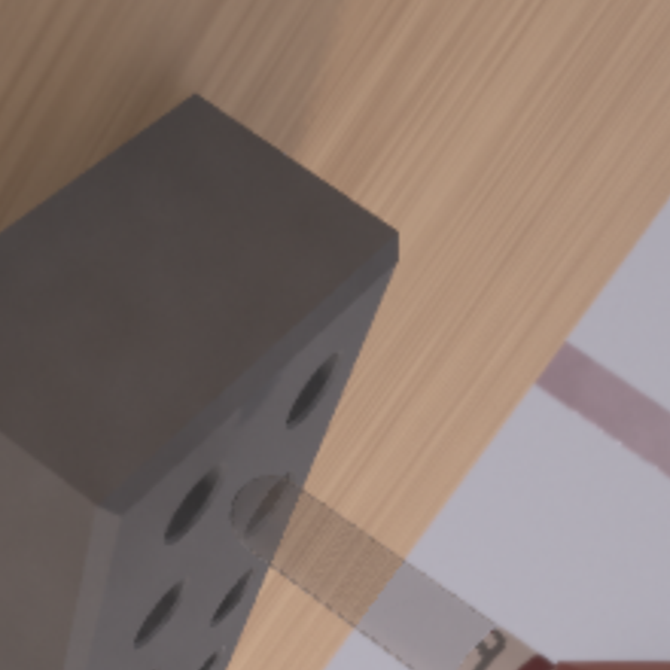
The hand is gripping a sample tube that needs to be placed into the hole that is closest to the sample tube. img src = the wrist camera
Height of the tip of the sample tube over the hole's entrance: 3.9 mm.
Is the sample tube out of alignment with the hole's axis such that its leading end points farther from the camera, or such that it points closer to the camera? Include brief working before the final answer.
If it were straight, the sample tube would be seen about 77° from end-on
It's seen about 63° from end-on
Its tail end leans 77 - 63 = 14° closer to the camera, so its leading end points farther from the camera
Answer: farther
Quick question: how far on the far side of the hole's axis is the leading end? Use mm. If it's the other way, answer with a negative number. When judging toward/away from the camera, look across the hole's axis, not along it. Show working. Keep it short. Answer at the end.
Leading end at [241, 495], hole at [196, 504]
Gap along the axis ≈ 3.9 mm
Pushed straight in, it lands at [214, 474]
Its miss has a component of 2.9 px closer to the camera
Scale that way ≈ 2.23 px/mm
Offset = 2.9 / 2.23 = 1.3 mm
Answer: -1.3
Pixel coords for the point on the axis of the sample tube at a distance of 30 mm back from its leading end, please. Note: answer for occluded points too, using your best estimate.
[459, 651]
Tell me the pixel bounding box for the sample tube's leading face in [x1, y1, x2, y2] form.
[229, 479, 254, 511]
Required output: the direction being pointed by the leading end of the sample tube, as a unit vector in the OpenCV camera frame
[-0.71, -0.57, 0.41]
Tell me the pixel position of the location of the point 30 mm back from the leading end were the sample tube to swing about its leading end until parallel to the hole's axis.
[465, 661]
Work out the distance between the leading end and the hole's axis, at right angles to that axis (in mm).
4.0 mm
